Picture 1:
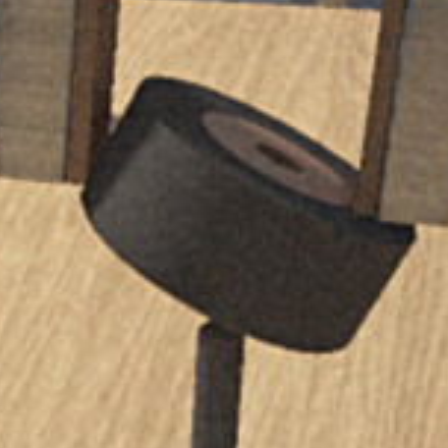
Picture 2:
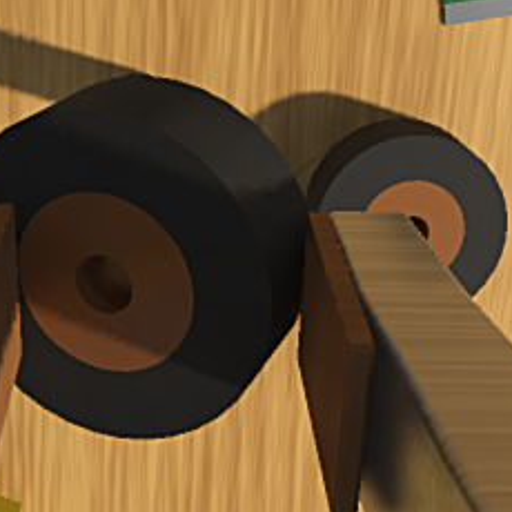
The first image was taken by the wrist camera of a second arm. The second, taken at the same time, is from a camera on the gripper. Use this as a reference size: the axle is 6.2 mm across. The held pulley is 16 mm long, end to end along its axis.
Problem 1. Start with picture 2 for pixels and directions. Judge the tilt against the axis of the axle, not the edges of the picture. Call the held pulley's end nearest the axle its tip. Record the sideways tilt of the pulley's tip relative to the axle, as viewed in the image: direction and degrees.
Right, 26°

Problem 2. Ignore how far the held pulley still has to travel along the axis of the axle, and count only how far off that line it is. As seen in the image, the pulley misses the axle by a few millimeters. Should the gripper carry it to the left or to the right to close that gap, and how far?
To the left, 1.4 mm

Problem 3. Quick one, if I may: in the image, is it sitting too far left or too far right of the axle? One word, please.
right

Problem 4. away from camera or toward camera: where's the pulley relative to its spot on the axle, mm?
toward camera, 2.0 mm

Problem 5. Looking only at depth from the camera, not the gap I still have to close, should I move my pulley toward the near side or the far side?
Toward the far side.

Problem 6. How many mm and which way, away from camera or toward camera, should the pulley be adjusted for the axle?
2.0 mm away from the camera.

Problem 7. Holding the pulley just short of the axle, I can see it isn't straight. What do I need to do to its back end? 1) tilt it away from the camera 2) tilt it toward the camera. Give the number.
2

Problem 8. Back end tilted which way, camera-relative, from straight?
Away from the camera.
